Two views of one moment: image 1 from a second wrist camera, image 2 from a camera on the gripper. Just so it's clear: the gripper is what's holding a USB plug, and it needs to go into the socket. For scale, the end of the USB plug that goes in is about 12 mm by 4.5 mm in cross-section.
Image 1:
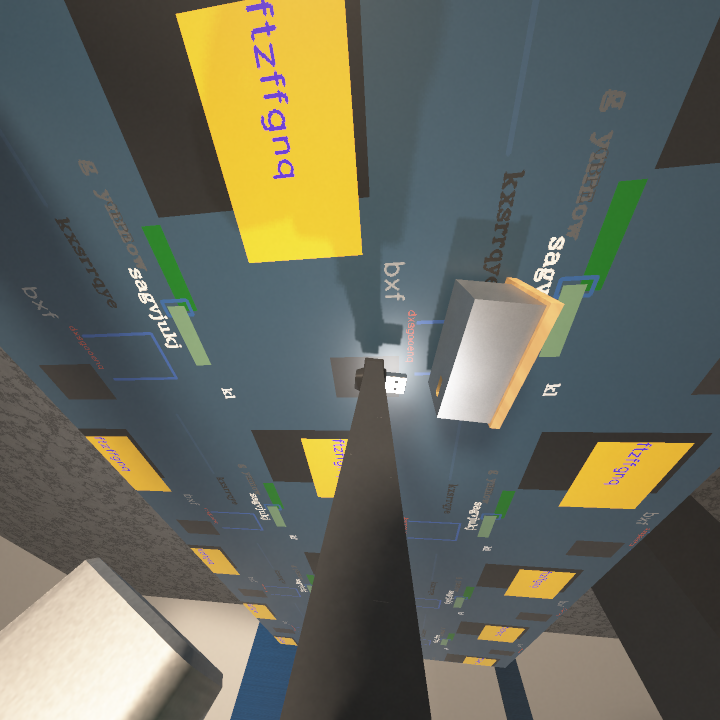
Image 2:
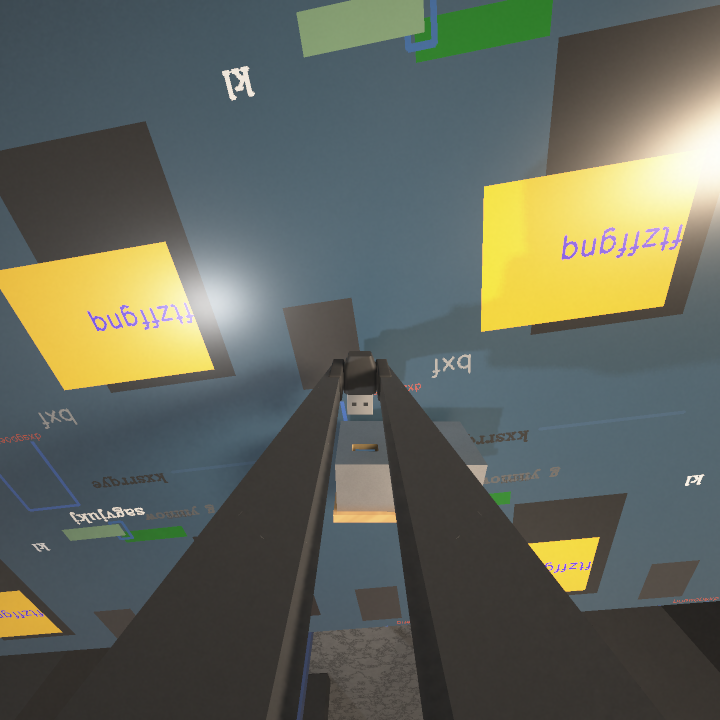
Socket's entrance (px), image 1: (439, 386)
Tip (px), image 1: (405, 384)
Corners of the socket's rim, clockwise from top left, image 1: (440, 374), (442, 380), (437, 397), (435, 392)
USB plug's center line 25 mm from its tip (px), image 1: (362, 379)
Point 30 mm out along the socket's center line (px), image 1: (386, 380)
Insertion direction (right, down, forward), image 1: [0.99, 0.10, -0.03]
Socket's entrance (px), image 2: (365, 447)
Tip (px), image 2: (359, 412)
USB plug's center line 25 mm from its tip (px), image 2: (360, 363)
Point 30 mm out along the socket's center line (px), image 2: (365, 393)
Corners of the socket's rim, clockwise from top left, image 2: (352, 444), (377, 444), (378, 451), (352, 451)
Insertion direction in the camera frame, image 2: [0.00, 0.94, 0.35]
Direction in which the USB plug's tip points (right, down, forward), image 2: [0.00, 0.94, 0.35]
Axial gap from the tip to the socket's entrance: 18.6 mm
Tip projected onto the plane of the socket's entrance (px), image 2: (359, 444)
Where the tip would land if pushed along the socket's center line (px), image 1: (437, 387)
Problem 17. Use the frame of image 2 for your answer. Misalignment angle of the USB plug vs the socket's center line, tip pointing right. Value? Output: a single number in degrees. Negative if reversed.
0
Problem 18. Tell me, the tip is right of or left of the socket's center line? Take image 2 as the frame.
Left
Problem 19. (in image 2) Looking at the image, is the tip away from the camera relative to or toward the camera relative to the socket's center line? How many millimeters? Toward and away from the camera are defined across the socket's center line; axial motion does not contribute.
Away, 2.3 mm
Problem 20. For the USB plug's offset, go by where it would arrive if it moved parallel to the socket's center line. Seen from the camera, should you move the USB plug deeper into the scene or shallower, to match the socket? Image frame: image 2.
Shallower
